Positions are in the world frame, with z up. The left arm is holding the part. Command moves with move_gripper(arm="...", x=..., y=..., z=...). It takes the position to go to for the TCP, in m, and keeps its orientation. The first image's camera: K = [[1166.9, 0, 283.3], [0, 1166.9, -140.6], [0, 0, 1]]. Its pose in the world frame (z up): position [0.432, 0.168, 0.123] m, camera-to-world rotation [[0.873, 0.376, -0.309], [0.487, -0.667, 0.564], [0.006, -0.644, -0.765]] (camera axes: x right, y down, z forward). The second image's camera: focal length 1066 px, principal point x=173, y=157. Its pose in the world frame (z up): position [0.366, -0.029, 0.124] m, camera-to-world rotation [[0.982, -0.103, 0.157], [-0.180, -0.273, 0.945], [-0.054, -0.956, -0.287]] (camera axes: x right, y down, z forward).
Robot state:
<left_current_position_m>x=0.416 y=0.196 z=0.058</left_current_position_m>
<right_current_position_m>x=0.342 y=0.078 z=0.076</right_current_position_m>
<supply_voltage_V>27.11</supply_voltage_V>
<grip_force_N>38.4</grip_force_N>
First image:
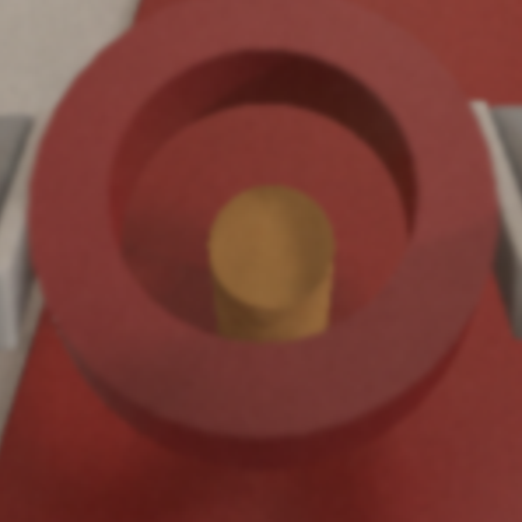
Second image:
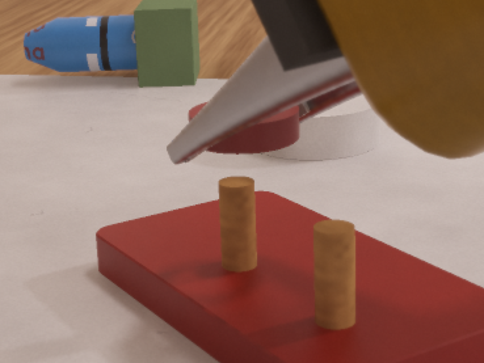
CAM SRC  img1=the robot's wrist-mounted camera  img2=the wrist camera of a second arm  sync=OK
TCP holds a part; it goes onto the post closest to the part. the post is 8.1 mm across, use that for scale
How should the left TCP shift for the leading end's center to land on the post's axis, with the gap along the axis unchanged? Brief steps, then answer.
Now at x=0.416 y=0.196 z=0.058
Move by x=-0.001 y=0.003 z=0.000
x: 0.416 - 0.001 = 0.415
y: 0.196 + 0.003 = 0.199
z: 0.058 + 0.000 = 0.058
Answer: move_gripper(arm="left", x=0.415, y=0.199, z=0.058)
